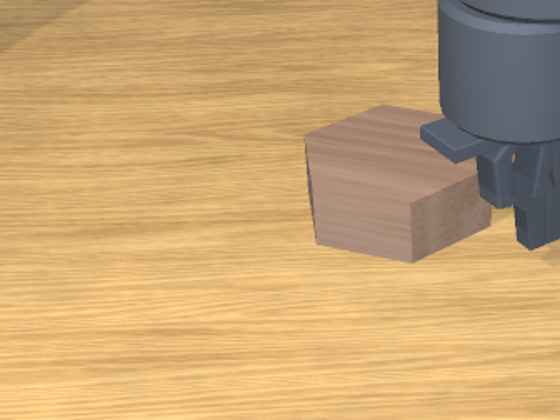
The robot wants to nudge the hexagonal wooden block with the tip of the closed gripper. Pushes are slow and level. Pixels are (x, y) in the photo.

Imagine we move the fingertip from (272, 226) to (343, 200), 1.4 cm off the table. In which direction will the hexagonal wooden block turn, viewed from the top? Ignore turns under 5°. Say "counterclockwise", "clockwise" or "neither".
neither
